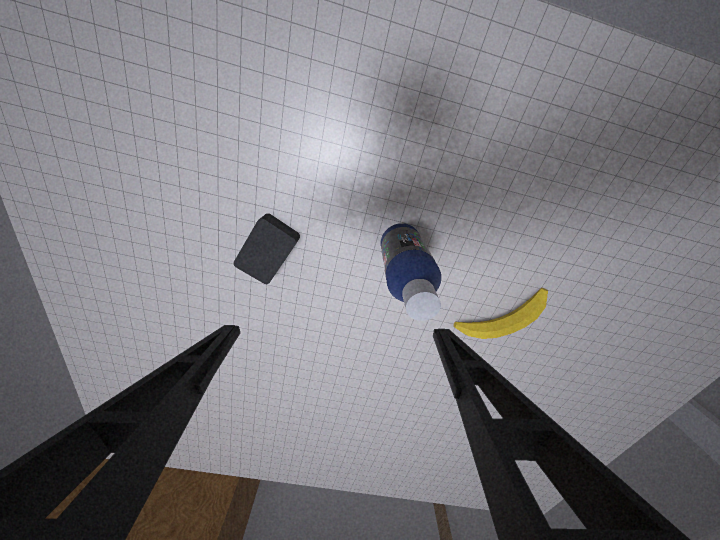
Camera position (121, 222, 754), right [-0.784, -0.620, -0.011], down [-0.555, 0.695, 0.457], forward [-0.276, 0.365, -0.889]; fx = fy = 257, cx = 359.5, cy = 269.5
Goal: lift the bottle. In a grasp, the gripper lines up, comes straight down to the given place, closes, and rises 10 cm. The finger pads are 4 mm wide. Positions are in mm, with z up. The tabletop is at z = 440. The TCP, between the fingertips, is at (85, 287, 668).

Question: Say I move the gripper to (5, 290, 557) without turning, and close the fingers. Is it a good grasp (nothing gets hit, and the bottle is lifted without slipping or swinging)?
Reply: Yes
